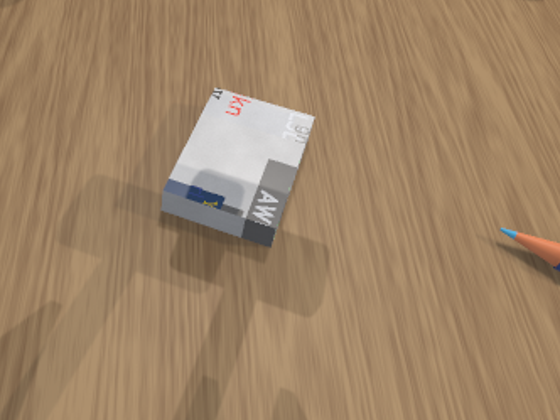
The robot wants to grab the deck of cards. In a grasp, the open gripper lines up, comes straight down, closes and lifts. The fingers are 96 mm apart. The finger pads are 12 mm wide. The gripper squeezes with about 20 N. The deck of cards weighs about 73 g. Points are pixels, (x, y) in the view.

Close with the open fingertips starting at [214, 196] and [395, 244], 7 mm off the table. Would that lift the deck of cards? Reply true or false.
false
